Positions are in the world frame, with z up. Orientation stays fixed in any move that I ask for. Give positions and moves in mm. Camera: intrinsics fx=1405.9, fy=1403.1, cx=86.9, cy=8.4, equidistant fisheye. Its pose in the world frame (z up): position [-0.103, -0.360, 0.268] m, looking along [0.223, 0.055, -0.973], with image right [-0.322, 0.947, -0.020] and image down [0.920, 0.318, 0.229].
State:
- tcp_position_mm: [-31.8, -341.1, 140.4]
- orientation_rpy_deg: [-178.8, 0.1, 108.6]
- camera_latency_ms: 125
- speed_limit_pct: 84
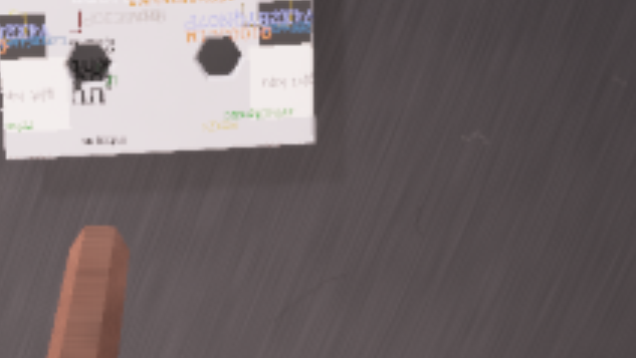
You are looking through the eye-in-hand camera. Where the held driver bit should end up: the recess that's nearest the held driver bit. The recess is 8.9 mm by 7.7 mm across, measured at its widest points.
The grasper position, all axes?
[-31.8, -341.1, 140.4]
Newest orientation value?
[-178.8, 0.1, 108.6]
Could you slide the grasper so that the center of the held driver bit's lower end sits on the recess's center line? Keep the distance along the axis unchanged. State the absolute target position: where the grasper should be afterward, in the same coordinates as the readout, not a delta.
[-34.5, -345.2, 140.4]
